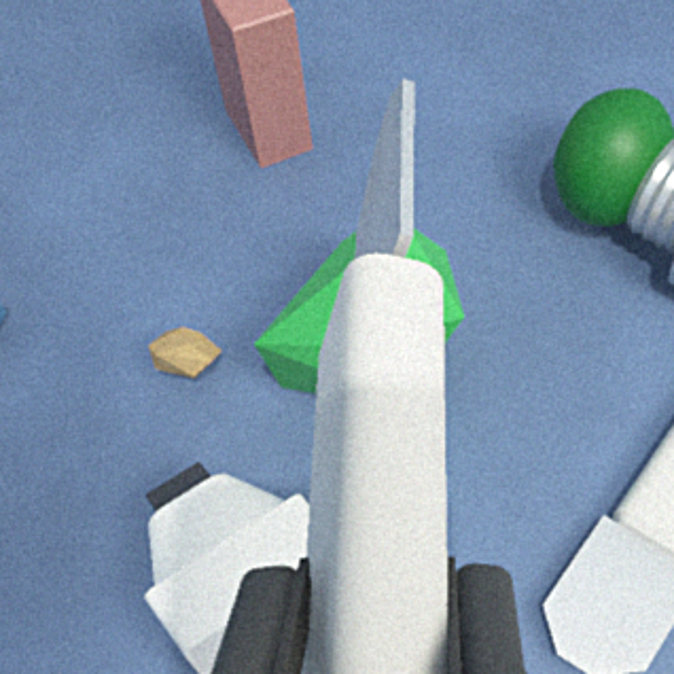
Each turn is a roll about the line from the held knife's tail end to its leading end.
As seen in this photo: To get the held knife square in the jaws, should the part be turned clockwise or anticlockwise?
anticlockwise

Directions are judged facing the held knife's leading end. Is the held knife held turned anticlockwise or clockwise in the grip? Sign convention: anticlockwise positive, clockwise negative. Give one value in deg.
16
